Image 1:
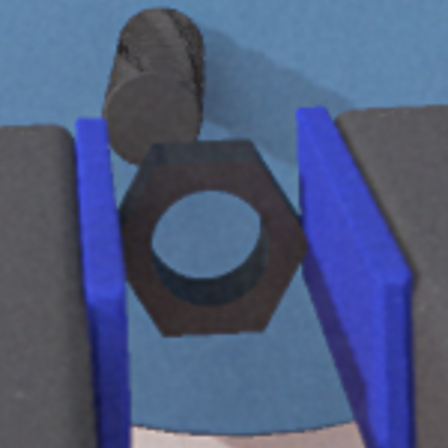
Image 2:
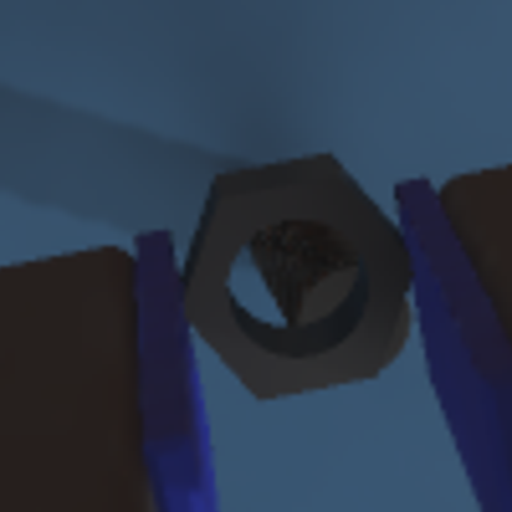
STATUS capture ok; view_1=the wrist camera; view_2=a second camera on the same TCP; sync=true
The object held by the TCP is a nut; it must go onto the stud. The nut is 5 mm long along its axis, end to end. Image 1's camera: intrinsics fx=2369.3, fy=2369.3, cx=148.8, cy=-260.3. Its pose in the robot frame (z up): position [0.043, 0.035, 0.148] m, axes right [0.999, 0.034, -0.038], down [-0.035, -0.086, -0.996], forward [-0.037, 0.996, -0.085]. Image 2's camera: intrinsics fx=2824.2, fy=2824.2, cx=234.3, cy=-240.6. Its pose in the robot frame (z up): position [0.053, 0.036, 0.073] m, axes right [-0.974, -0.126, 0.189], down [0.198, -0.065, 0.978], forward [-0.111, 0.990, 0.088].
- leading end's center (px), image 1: [203, 222]
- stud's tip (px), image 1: [151, 120]
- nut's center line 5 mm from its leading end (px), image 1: [210, 248]
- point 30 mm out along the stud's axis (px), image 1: [130, 281]
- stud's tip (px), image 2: [354, 321]
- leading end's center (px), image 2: [291, 259]
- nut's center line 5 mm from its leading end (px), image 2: [298, 288]
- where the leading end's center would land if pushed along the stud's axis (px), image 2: [278, 238]
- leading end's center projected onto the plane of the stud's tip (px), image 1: [204, 201]
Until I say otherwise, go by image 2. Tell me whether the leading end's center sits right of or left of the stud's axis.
left
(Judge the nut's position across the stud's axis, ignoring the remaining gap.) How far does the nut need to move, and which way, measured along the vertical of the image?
4.3 mm toward the bottom
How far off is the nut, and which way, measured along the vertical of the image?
4.3 mm toward the top
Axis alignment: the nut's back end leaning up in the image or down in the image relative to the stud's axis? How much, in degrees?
down, 1°
